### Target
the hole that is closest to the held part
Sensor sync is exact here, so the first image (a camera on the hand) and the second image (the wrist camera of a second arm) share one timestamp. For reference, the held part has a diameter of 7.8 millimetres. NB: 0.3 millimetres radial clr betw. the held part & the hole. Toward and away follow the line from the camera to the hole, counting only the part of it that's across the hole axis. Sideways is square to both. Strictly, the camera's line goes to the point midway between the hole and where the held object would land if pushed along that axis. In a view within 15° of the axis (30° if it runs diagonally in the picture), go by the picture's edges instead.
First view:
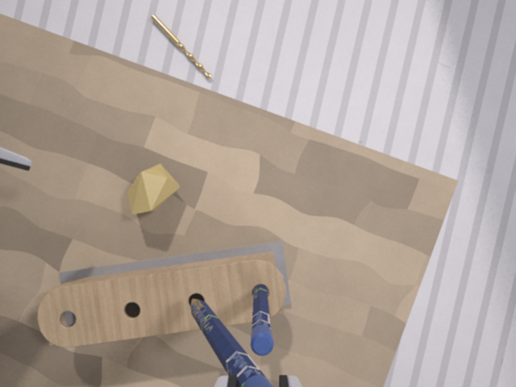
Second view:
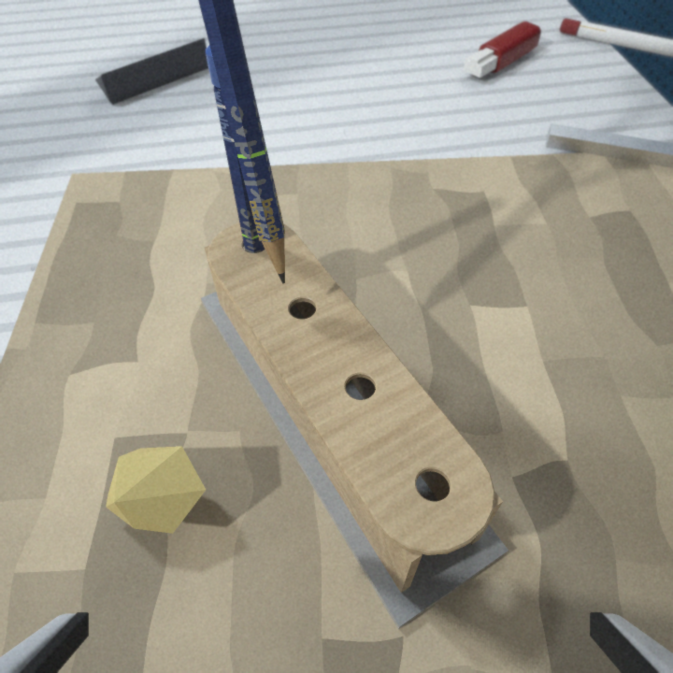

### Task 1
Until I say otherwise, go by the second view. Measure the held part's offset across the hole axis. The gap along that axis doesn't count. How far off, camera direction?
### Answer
1.0 mm too close to the camera.
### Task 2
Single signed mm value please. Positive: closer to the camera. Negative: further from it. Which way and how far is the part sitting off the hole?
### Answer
1.0
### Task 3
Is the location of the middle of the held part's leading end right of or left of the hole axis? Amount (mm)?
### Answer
left, 4.7 mm
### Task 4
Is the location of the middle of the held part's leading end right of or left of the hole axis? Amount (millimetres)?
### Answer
left, 4.7 mm
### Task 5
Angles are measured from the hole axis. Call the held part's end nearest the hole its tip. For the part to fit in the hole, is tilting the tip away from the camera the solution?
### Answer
Yes
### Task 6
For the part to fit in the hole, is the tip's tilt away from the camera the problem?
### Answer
No
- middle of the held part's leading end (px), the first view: (192, 299)
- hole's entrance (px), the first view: (196, 301)
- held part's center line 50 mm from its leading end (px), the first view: (218, 336)
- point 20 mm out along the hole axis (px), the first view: (188, 314)
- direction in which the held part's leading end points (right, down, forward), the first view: [-0.35, 0.01, 0.94]
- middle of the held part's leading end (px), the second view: (283, 283)
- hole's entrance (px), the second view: (302, 307)
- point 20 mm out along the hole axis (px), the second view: (298, 261)
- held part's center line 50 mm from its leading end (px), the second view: (239, 98)
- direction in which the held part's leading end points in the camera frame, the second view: [0.15, 0.82, 0.56]
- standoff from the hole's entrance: 12.9 mm
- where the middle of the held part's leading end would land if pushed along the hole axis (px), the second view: (287, 311)
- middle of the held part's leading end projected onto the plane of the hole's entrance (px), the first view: (196, 292)
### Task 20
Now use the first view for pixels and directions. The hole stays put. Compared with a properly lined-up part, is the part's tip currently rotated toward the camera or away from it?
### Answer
The tip is rotated 11° away from the camera.
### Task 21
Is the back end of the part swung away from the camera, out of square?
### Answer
No
